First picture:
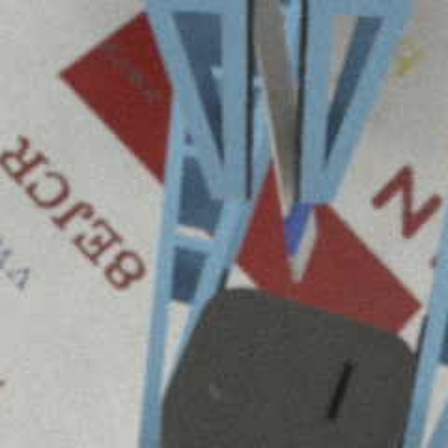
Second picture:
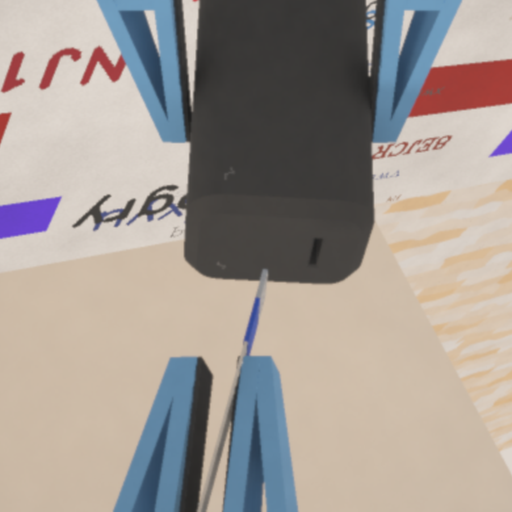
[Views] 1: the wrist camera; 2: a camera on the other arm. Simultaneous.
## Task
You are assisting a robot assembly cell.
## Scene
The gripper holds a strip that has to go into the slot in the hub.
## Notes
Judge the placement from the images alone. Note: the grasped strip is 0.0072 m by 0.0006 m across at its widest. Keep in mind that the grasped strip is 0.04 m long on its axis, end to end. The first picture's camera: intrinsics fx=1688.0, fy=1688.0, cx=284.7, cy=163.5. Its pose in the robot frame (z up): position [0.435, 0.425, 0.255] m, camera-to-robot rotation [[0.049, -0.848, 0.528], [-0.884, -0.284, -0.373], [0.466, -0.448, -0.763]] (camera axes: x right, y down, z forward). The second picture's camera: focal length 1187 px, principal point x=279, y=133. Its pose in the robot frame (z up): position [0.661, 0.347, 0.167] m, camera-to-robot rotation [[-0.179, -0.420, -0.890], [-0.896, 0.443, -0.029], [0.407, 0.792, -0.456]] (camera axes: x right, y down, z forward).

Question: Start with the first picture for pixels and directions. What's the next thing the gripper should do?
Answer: Swing the strip's tail end 12.2 deg right and 3.8 deg closer to the camera, pivoting on its tip. Roll it 2.2 deg clockwise, as seen from its tail end. Move the strip 6 mm right and 10 mm closer to the camera. Then slide it straight in.

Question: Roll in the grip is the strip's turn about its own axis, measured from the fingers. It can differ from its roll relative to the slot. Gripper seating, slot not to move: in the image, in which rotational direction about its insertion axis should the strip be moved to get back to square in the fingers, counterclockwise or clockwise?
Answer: Counterclockwise
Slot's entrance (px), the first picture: x=340, y=390
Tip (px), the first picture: x=305, y=257
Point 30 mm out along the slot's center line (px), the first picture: x=374, y=215
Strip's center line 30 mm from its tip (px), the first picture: x=270, y=43
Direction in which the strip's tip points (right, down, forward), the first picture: [0.12, 0.72, 0.69]
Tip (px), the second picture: x=264, y=283
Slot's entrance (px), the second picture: x=315, y=253
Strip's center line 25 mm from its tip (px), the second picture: x=212, y=473
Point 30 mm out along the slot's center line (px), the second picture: x=317, y=471
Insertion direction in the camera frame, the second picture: [0.01, -0.83, 0.56]
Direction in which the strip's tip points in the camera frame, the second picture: [0.23, -0.78, 0.59]
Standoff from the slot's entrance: 9 mm
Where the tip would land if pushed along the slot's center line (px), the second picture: x=265, y=218
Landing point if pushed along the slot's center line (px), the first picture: x=297, y=308
